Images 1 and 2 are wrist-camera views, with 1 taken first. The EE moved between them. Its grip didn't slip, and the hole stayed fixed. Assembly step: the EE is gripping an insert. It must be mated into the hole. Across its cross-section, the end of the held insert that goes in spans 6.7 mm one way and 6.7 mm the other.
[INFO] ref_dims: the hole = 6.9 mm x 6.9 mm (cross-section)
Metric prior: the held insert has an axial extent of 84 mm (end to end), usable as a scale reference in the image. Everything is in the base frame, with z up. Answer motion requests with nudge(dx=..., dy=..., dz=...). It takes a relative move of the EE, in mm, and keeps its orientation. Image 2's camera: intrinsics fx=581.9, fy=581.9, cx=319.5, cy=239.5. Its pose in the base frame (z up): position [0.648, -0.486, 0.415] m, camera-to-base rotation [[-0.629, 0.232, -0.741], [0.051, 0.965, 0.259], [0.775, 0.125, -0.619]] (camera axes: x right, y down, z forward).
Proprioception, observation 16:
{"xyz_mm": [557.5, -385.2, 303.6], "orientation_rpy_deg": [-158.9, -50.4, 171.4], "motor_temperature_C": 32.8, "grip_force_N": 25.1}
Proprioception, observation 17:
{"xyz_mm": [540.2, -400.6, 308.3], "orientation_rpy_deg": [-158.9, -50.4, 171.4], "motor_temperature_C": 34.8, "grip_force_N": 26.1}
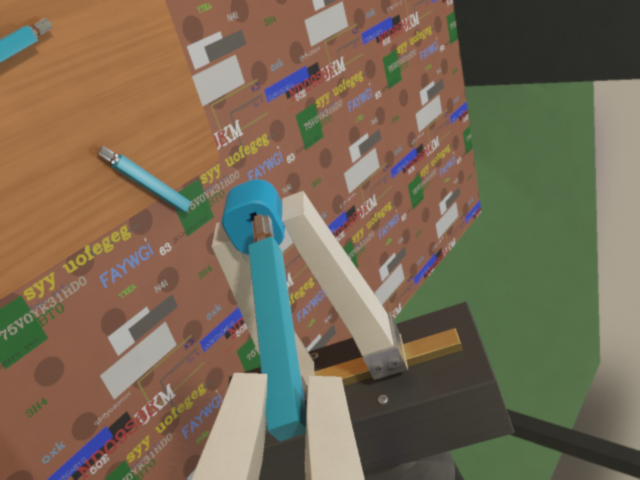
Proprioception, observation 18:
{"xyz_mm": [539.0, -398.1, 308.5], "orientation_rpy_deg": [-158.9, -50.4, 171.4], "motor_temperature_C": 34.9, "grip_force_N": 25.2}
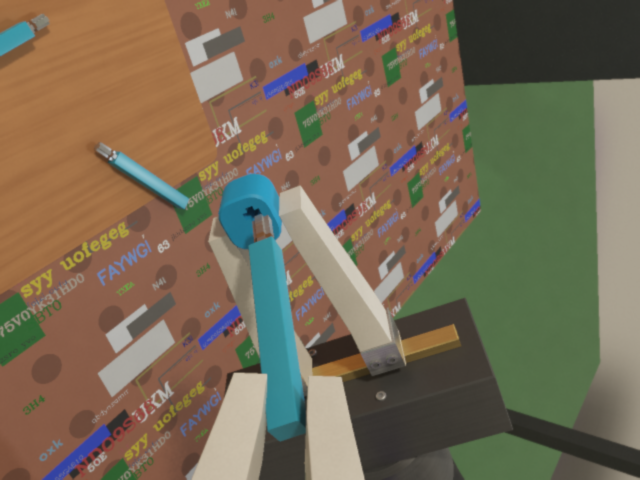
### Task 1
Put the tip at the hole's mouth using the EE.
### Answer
nudge(dx=-1.8, dy=-1.3, dz=-6.7)
